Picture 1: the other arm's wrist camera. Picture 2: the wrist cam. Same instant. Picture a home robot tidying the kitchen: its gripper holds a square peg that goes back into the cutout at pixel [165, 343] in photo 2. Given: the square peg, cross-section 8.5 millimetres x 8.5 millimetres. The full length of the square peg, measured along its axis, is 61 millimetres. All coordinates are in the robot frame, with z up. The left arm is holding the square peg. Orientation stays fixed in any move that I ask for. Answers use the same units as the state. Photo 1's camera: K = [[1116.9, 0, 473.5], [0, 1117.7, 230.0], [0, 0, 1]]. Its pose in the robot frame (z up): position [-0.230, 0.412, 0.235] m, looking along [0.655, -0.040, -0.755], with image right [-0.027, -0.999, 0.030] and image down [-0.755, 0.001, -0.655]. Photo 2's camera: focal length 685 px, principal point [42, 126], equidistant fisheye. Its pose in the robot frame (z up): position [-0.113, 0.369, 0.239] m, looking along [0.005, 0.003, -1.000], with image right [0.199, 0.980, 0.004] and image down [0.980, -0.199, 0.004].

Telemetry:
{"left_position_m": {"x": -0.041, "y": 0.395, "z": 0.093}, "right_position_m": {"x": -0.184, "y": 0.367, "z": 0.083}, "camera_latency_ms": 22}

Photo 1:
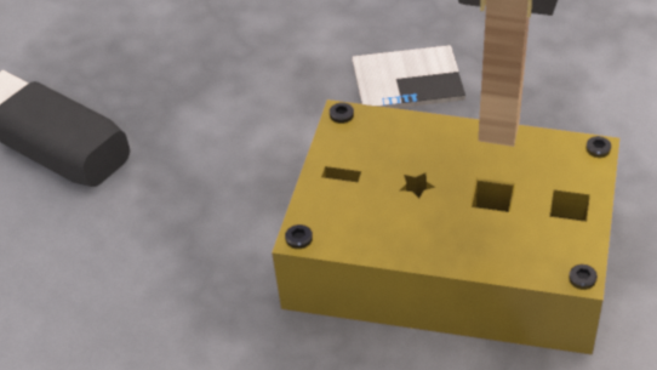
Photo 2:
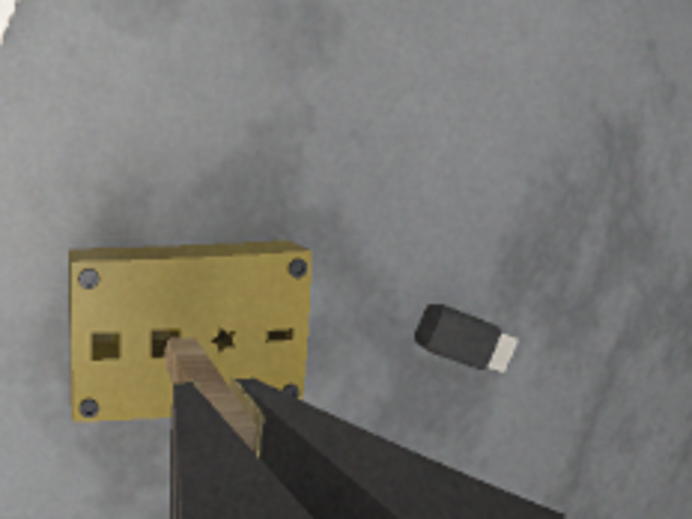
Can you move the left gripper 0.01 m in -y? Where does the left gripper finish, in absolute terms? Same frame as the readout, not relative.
{"x": -0.041, "y": 0.385, "z": 0.093}
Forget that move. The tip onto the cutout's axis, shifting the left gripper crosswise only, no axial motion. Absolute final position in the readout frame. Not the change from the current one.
{"x": -0.034, "y": 0.395, "z": 0.093}
